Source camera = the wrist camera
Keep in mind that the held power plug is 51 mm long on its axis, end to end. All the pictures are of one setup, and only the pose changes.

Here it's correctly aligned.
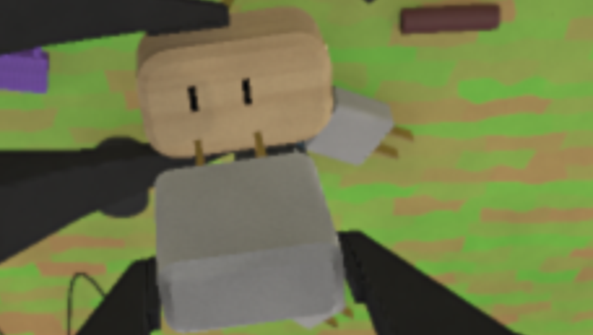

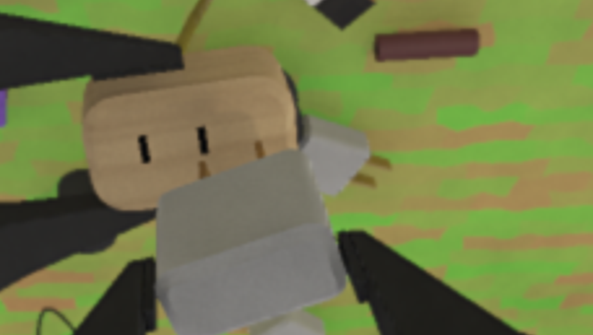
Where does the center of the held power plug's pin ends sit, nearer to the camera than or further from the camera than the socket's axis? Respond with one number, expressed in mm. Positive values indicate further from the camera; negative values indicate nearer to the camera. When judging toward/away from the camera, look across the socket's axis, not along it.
5.5
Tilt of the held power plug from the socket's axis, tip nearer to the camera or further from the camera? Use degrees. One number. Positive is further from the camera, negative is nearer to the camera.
5
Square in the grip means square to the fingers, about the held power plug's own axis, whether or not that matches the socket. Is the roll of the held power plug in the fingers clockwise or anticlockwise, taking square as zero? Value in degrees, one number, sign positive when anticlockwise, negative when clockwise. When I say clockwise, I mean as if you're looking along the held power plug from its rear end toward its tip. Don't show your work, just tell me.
13
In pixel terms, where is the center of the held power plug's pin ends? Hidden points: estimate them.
(234, 163)
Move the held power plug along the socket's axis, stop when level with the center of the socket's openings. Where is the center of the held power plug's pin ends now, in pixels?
(232, 158)
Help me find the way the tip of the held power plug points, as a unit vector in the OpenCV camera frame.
[-0.05, -0.54, 0.84]

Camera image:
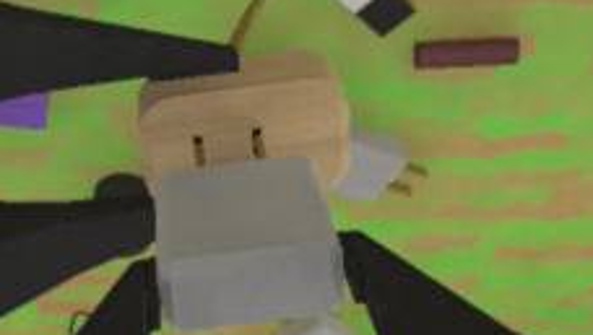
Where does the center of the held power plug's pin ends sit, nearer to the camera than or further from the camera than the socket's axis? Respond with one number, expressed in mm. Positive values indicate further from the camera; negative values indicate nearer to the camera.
0.1
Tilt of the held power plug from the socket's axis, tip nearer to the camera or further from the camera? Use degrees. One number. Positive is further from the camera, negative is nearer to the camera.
0
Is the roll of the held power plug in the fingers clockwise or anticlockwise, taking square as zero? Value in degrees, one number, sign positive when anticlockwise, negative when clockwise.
0
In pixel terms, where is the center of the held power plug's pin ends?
(229, 151)
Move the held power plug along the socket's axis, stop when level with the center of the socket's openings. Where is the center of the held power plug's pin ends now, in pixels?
(229, 146)
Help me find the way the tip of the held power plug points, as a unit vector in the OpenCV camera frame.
[-0.07, -0.60, 0.80]

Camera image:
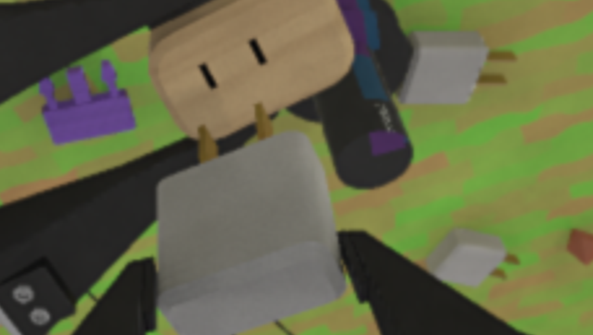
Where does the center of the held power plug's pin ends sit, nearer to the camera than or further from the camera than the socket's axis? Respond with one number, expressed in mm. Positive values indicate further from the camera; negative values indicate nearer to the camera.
3.0
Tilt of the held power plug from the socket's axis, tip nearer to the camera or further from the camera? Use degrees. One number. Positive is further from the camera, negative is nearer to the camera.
-11
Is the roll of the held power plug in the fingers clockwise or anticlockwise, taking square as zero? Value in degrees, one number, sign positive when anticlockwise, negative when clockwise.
19
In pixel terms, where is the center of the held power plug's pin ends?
(235, 124)
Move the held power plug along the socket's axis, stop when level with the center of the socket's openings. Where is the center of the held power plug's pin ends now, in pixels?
(227, 77)
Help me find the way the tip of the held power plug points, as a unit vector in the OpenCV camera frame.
[-0.05, -0.72, 0.69]

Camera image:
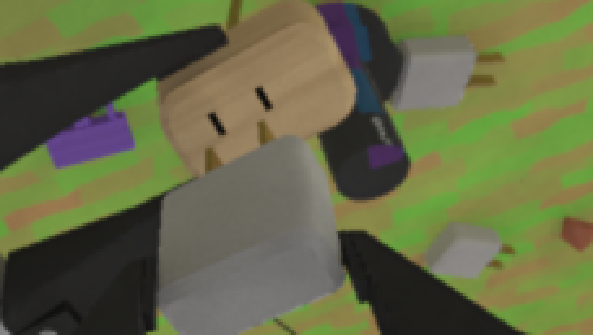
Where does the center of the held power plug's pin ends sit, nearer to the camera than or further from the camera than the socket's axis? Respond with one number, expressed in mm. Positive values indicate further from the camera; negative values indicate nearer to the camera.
-4.8
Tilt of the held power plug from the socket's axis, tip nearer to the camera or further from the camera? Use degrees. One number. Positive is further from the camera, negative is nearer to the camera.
-1
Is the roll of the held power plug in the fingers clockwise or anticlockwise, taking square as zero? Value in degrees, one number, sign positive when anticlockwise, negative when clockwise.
23
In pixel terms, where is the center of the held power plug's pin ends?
(241, 145)
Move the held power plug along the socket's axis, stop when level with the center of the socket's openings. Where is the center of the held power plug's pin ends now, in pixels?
(229, 95)
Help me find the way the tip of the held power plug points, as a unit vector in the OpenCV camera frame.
[-0.01, -0.63, 0.78]

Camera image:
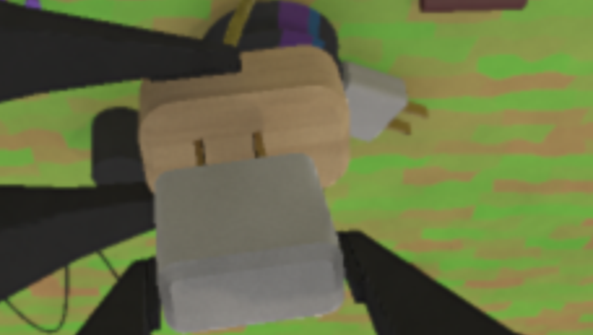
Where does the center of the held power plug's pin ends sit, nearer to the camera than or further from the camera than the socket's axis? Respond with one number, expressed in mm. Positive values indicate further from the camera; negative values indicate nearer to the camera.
-2.2
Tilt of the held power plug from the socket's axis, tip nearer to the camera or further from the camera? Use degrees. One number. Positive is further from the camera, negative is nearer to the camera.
6
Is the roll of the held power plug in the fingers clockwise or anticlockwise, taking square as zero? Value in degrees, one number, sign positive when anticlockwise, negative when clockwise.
0
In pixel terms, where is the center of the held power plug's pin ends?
(228, 147)
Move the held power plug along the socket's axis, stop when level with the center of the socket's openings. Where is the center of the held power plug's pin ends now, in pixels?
(227, 140)
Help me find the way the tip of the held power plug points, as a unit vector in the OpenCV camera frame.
[-0.08, -0.61, 0.79]

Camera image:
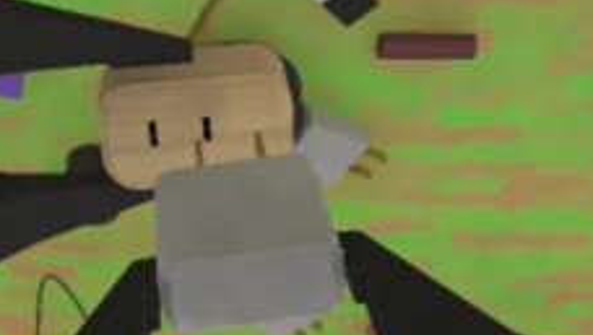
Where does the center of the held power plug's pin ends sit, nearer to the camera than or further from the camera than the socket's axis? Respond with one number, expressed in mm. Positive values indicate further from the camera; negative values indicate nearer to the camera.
-6.3
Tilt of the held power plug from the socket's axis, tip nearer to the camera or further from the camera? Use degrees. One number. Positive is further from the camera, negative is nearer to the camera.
1
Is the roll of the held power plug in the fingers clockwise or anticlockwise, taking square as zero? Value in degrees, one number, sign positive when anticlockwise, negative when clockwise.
0
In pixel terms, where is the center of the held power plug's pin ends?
(228, 147)
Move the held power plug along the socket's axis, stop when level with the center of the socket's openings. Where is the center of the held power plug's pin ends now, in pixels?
(222, 103)
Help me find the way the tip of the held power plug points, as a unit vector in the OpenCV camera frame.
[-0.08, -0.61, 0.79]
